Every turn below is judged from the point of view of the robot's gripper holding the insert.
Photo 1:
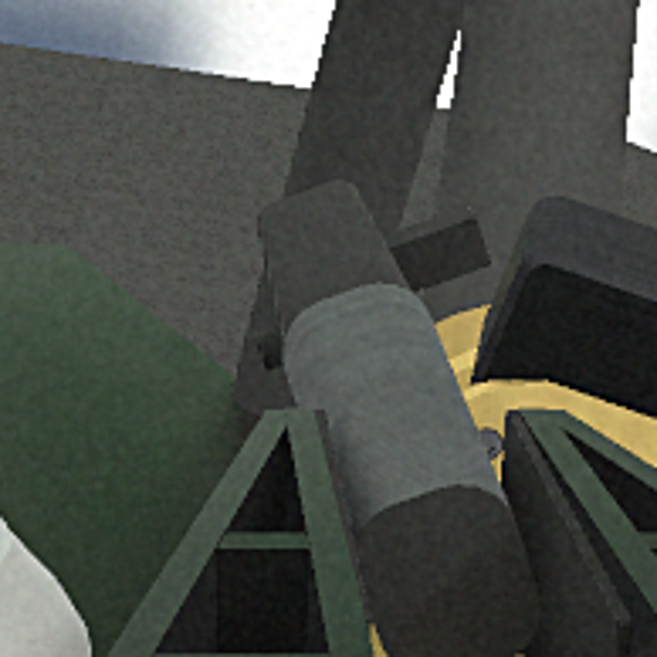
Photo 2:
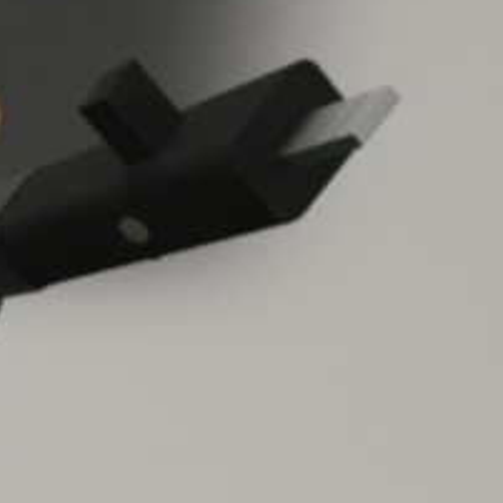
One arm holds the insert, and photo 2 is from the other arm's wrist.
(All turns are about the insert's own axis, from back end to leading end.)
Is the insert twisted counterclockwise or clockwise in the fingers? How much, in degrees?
Counterclockwise, 20.4°
